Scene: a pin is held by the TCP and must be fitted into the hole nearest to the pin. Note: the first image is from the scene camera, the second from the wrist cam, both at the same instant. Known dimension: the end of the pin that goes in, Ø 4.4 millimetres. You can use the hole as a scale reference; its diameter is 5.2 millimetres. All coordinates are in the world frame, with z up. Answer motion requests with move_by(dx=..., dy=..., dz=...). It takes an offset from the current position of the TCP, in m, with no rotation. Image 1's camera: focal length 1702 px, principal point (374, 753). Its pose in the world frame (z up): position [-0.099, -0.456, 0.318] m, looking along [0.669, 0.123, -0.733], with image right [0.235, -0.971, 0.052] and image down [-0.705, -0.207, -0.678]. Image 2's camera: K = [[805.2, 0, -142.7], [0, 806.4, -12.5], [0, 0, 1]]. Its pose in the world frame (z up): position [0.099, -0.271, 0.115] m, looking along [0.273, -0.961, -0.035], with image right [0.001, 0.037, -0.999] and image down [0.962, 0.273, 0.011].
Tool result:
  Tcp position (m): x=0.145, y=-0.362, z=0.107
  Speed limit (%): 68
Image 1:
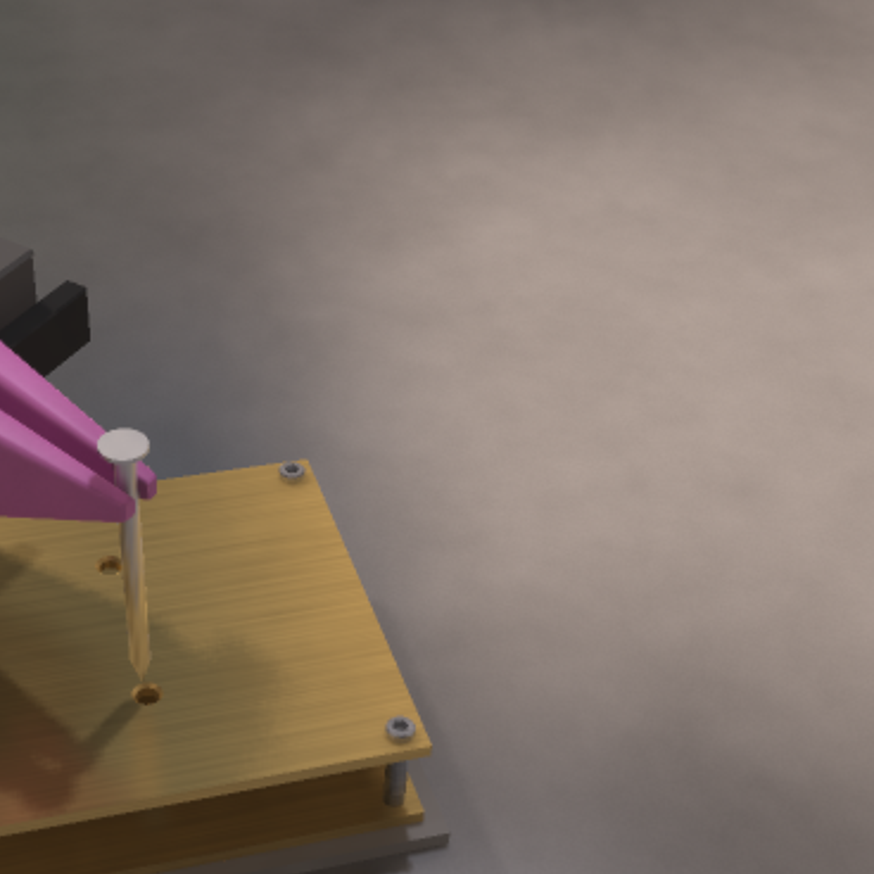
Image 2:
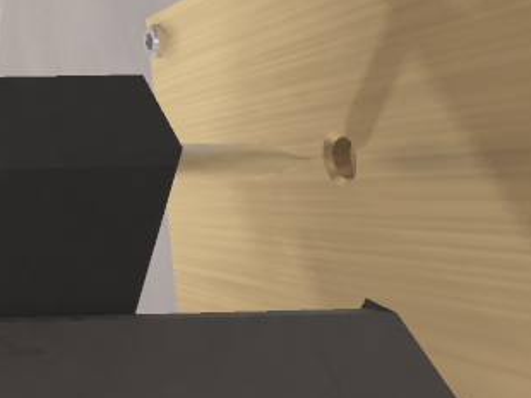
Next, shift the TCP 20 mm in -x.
move_by(dx=-0.020, dy=0.000, dz=0.000)
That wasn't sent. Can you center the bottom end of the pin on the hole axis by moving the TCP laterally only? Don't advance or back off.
move_by(dx=0.000, dy=-0.001, dz=0.000)
